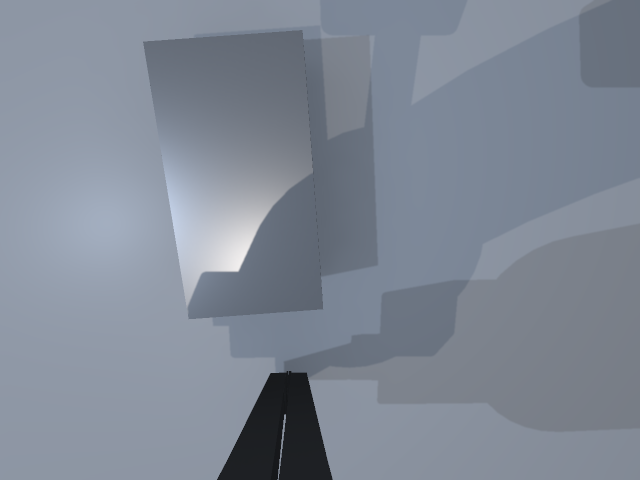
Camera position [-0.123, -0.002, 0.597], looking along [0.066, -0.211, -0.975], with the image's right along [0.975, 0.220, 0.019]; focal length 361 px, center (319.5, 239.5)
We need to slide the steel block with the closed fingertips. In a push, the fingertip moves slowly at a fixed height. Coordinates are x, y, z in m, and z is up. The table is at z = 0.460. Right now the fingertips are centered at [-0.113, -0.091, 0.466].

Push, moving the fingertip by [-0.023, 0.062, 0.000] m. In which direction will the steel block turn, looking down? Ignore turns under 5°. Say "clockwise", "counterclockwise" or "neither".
neither
